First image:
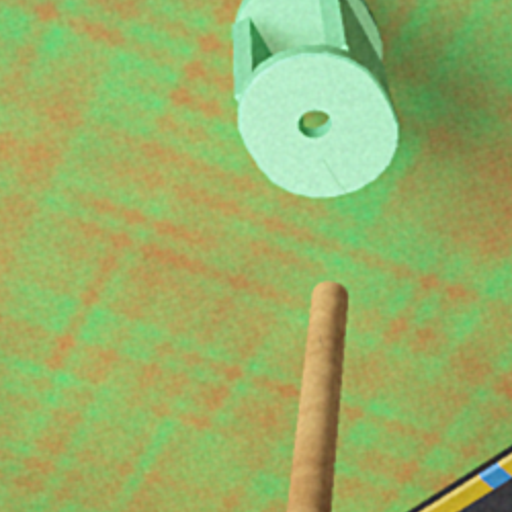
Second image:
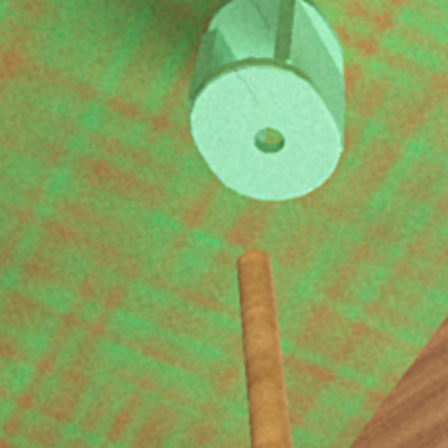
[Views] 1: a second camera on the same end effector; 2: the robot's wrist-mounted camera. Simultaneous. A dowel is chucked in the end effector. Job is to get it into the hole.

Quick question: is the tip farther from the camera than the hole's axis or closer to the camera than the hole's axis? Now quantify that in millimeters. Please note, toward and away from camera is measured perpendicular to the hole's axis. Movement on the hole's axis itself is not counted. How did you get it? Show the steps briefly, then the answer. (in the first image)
The first image: tip at [330, 295], hole at [314, 124]
The second image: tip at [253, 262], hole at [269, 140]
Let g be the gap along the axis, d the offset away from the first image's camera, and s the offset to the right in the first image
s ≈ -0.5 mm
In the first image it looks 21.4 mm out along the axis: 0.55 g + 0.83 d = 21.4
In the second image it looks 16.1 mm out along the axis: 0.57 g - 0.81 d + 0.17 s = 16.1
Solving: g = 33.5 mm, d = 3.6 mm
So: 3.6 mm farther

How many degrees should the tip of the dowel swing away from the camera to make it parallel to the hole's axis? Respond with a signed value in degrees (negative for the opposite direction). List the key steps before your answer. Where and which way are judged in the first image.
If it were straight, the dowel would be seen about 41° from end-on
It's seen about 40° from end-on
Its back end leans 41 - 40 = 1° closer to the camera, so its tip points farther from the camera
So: -1

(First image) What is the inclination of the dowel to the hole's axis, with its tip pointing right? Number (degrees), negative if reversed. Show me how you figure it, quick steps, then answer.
Tip at [330, 295]
30 mm back along its center line: [312, 479]
If it were straight, that would be at [351, 482]
The difference has a component of 38.9 px left
At about 9.47 px/mm, that's 38.9 / 9.47 = 4.1 mm
Its back end leans asin(4.1 / 30) = 8° that way, so its tip points right
So: 8

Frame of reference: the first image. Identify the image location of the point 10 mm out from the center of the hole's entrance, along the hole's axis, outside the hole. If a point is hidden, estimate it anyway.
[319, 164]

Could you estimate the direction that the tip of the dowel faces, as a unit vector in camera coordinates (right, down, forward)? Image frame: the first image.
[0.09, -0.49, 0.87]

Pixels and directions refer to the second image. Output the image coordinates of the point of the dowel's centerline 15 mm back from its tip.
[261, 343]

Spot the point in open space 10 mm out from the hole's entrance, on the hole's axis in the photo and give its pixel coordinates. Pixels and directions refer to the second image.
[264, 178]

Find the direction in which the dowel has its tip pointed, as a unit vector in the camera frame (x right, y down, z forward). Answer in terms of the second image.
[-0.09, -0.50, 0.86]

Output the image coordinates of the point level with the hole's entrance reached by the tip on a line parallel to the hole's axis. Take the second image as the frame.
[270, 122]

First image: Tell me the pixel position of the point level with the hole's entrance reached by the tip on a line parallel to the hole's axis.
[313, 144]
